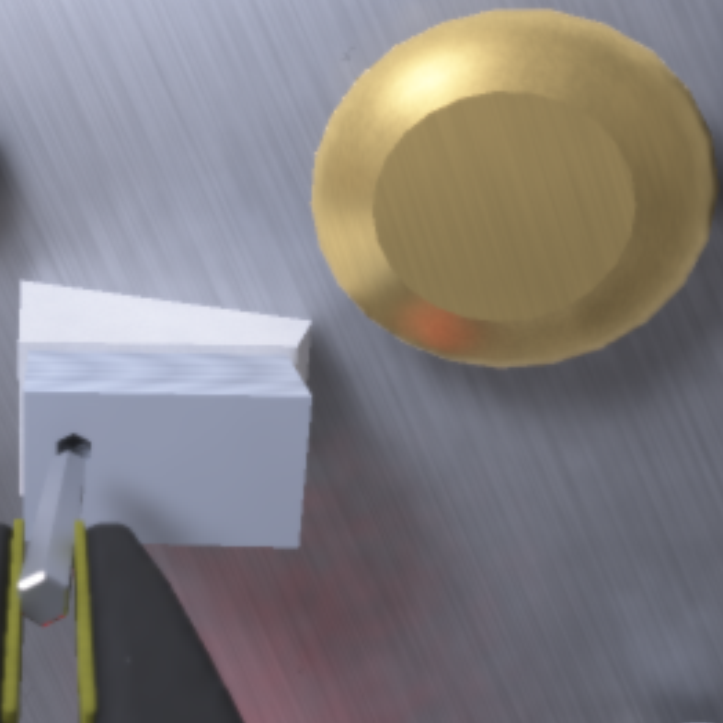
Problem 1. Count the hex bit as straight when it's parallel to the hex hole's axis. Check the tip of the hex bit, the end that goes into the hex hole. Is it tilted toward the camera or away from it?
Away from it
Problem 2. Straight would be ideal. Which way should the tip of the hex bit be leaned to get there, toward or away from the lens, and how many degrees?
Toward the lens, 11°
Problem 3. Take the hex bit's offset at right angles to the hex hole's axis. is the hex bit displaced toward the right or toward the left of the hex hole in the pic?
toward the left
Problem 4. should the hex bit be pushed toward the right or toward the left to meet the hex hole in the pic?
toward the right
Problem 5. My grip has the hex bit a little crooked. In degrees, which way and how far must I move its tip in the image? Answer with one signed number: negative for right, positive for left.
3°
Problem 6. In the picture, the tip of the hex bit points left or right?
right
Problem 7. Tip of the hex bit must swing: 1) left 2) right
1
